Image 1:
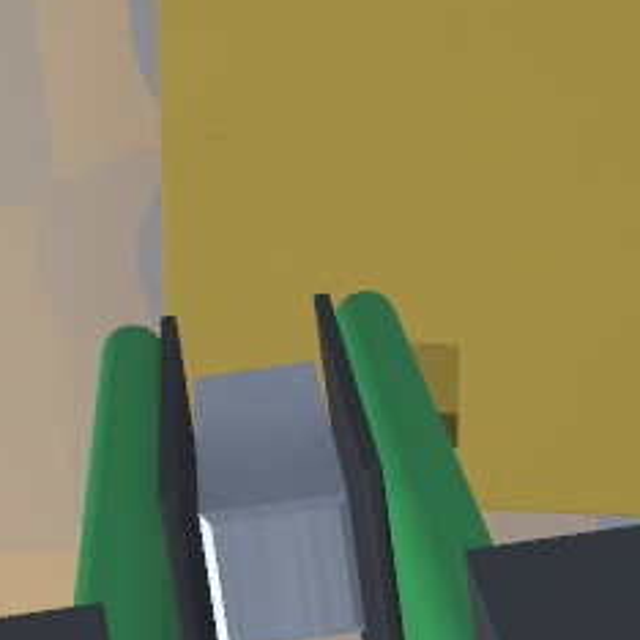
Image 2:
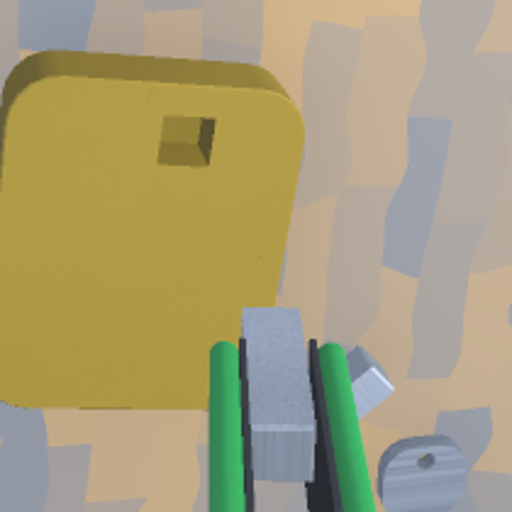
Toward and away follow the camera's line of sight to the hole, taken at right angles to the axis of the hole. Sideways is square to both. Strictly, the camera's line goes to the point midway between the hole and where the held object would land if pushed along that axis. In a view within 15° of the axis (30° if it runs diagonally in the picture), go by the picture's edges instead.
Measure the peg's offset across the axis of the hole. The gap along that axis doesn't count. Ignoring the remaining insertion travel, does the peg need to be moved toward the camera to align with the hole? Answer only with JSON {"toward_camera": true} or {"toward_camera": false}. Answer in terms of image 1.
{"toward_camera": false}

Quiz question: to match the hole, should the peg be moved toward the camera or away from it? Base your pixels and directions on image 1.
Away from it

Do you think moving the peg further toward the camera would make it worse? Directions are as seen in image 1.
Yes

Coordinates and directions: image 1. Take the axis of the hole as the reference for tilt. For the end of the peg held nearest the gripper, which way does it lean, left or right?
right

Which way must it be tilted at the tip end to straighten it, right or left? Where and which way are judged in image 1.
right

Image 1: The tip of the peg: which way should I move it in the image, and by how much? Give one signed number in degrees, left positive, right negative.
-10°

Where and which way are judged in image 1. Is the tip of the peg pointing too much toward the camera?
No

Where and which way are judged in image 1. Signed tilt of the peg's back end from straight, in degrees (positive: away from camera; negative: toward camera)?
-4°

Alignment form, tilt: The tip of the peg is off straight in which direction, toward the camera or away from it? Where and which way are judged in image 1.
The tip is off straight by 4° away from the camera.

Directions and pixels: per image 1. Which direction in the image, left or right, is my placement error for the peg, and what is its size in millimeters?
Left, 8.9 mm

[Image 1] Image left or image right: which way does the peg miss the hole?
Image left

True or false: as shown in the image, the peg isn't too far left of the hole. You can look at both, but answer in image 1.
False

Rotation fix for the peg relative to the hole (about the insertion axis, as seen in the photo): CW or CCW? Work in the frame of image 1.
CW

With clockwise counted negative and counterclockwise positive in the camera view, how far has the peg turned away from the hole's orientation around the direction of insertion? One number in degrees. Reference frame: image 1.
+7°
